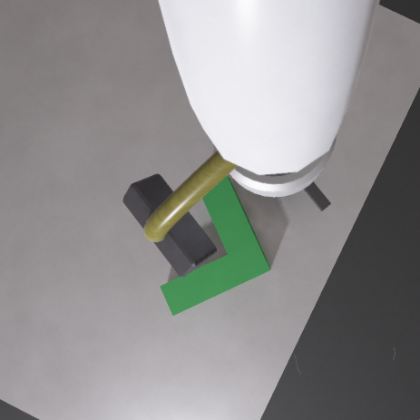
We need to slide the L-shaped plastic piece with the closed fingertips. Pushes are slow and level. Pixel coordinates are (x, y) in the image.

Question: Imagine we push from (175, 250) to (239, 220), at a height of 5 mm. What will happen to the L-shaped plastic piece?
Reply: It slides, and turns clockwise by about 10° (seen from above).
